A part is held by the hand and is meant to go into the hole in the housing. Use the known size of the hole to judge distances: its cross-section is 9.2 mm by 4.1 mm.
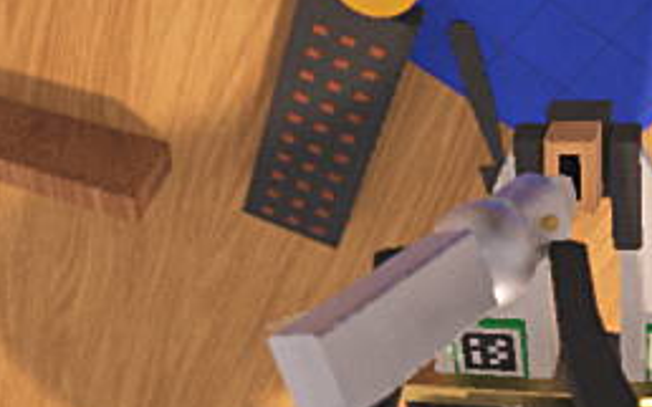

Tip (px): [570, 186]
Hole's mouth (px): [570, 178]
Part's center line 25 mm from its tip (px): [494, 245]
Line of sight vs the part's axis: 37°
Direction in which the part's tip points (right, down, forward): [0.60, -0.21, 0.77]
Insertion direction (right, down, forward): [0.28, -0.14, 0.95]
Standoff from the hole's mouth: 12 mm
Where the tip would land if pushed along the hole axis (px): [578, 164]
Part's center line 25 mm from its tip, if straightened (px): [550, 241]
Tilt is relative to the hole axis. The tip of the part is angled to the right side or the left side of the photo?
It is angled to the right side.
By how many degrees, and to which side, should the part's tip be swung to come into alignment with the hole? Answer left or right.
19 degrees, left
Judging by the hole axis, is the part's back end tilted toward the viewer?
No
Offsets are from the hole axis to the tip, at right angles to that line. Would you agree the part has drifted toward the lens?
Yes
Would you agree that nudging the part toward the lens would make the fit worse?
Yes
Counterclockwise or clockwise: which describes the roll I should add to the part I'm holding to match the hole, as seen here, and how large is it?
Clockwise, 19°.
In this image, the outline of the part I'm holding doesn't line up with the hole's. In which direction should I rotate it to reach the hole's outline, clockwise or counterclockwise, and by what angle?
Clockwise, 19°.
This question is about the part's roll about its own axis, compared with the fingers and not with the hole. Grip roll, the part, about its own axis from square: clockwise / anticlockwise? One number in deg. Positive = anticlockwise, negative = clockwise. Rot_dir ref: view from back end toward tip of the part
21
